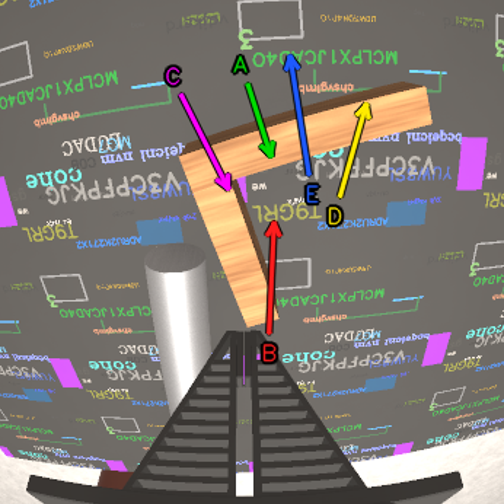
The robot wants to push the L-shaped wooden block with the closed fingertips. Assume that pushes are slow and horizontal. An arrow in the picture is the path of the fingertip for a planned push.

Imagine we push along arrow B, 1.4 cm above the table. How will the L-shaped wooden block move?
It slides along with almost no turn.
